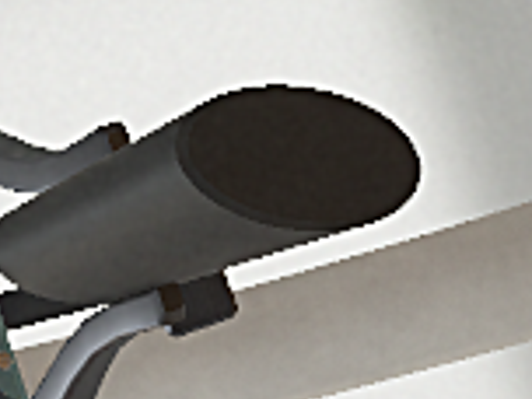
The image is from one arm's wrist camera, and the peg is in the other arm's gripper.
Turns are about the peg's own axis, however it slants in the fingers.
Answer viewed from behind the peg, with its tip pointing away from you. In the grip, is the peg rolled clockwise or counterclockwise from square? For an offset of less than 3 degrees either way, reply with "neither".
Counterclockwise
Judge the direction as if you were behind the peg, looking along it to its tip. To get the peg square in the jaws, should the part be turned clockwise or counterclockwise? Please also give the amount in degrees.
Clockwise, 18 degrees
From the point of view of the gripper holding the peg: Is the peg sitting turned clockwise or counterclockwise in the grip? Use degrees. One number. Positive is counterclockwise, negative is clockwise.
18
